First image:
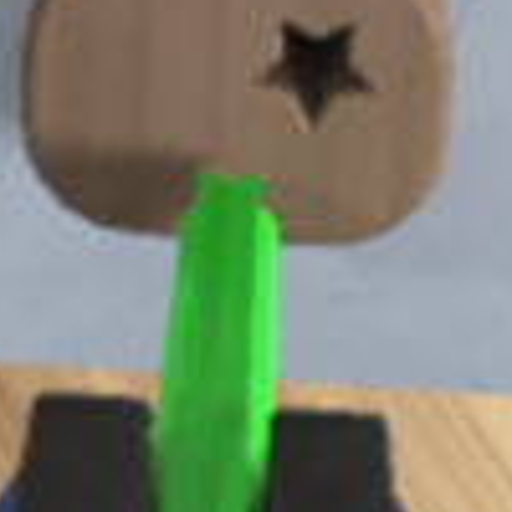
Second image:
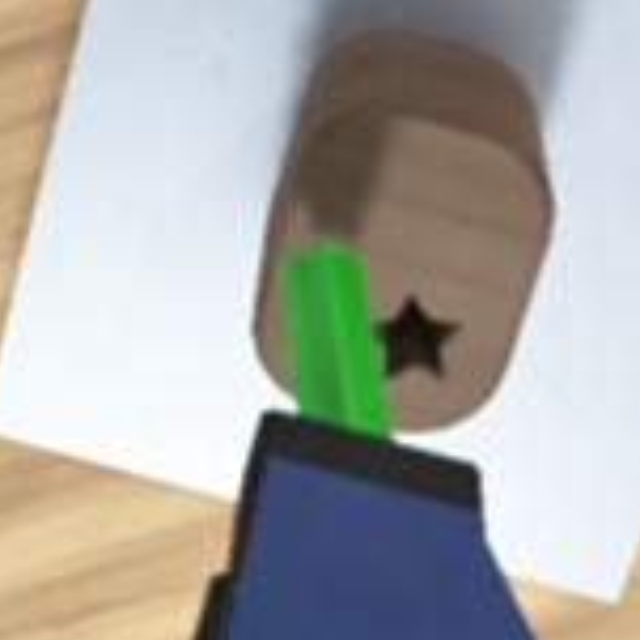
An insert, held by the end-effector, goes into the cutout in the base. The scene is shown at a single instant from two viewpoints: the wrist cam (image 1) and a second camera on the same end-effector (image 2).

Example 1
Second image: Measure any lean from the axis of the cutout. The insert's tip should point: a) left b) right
b
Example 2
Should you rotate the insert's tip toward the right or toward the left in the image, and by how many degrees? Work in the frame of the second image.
Toward the right, 6°
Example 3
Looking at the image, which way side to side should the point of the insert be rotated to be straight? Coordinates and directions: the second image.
Right
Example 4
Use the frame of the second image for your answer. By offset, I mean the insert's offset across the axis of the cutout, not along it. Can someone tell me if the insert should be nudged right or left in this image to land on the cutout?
It should be nudged right.
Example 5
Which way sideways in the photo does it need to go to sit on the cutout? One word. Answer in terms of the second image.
right
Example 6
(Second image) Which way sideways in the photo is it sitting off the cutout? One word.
left
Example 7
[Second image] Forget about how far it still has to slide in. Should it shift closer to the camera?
No
